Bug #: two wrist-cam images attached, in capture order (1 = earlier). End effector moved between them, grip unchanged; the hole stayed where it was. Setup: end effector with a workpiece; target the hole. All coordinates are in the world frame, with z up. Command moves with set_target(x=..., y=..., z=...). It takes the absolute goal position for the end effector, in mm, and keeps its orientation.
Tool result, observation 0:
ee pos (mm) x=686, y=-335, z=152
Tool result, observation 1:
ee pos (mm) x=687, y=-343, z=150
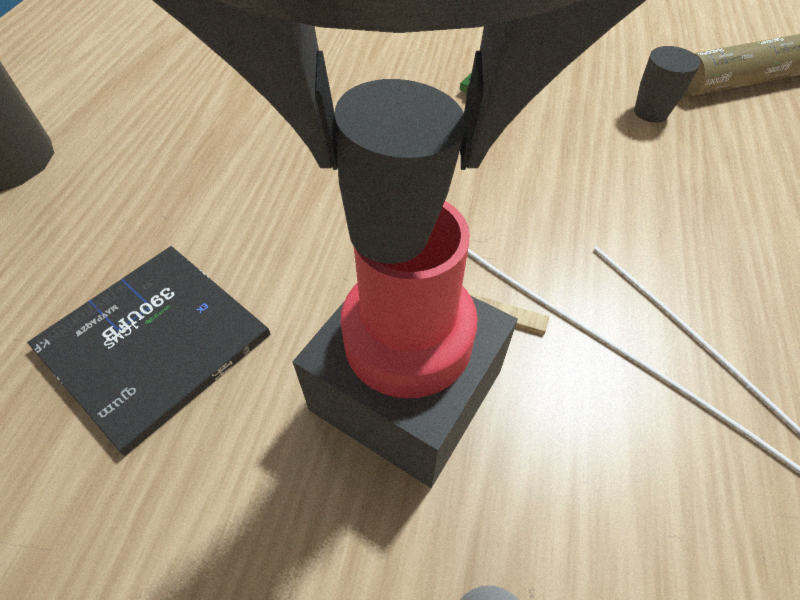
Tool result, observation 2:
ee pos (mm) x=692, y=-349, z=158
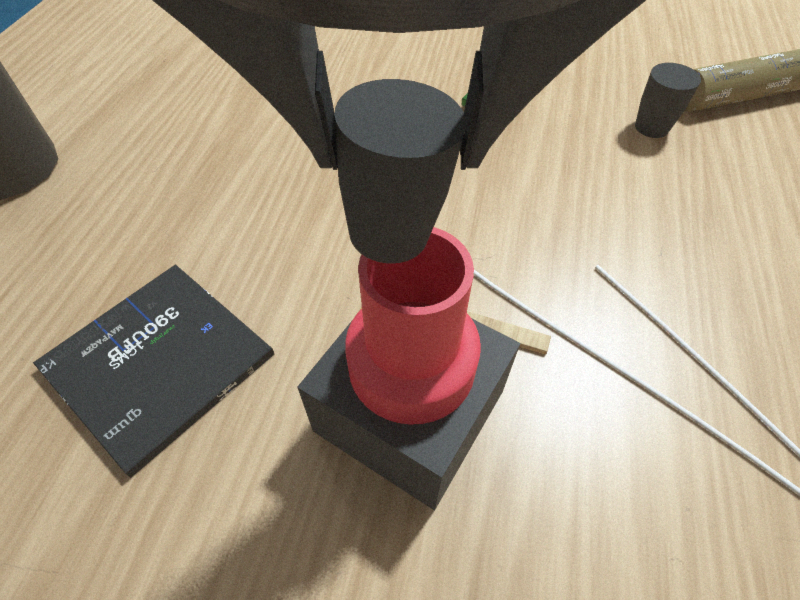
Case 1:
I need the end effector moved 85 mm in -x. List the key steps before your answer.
Now at x=692, y=-349, z=158
Move by x=-85, y=0, z=0
x: 692 - 85 = 607
y: -349 + 0 = -349
z: 158 + 0 = 158
Final answer: set_target(x=607, y=-349, z=158)
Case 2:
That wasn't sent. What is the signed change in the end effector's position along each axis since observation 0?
x=6, y=-14, z=6
